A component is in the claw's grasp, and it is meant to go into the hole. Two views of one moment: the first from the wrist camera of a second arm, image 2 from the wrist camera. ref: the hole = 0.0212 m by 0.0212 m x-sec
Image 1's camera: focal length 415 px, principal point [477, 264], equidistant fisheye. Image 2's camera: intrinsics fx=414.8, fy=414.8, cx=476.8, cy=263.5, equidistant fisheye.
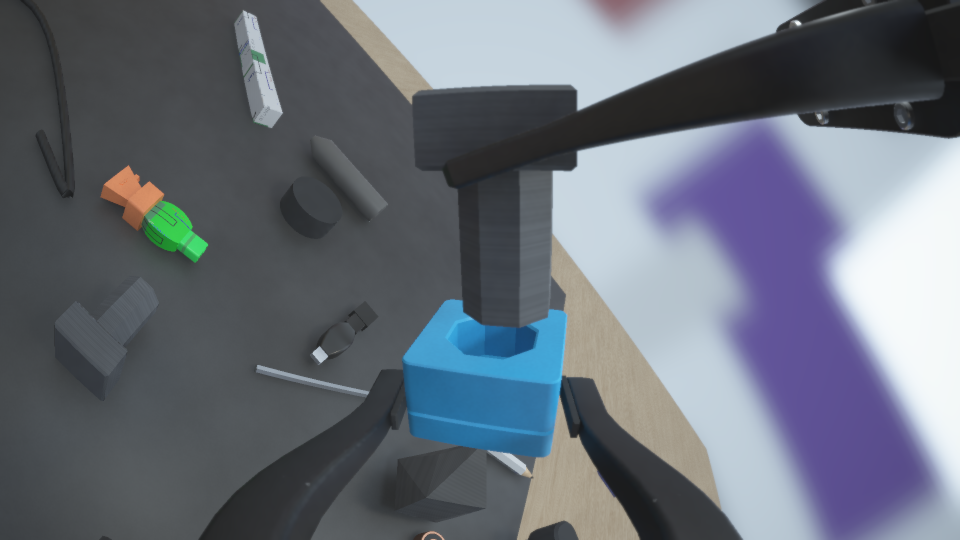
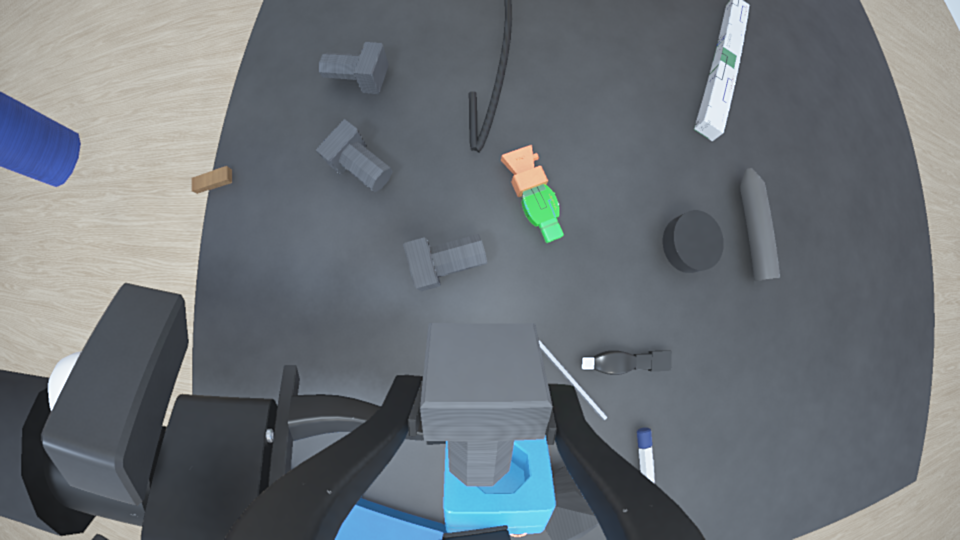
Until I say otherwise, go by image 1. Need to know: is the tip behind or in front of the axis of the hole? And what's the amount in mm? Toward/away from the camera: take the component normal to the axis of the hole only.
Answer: 7.6 mm in front
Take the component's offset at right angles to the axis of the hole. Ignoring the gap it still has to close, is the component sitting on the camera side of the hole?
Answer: Yes
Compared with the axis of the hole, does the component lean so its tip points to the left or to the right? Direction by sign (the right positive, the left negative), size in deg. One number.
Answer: 2.0
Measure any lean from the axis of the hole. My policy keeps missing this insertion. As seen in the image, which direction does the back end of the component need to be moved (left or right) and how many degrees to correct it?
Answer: Right, 2.0 degrees
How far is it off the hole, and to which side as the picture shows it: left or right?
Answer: 3.2 mm to the right
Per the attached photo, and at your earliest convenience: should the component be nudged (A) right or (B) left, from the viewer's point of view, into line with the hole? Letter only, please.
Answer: B
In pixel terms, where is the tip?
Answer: [507, 307]
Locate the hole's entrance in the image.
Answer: [493, 333]
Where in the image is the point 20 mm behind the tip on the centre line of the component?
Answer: [507, 220]
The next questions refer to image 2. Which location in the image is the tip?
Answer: [478, 461]
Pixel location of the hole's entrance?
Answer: [498, 465]
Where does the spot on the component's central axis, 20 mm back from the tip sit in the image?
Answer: [480, 425]
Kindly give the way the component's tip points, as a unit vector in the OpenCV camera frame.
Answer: [-0.03, 0.85, 0.53]
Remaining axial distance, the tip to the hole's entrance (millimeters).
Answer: 11.2 mm
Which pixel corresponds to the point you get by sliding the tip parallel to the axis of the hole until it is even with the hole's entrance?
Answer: [477, 476]
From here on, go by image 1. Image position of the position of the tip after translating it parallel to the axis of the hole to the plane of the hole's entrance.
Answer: [505, 350]
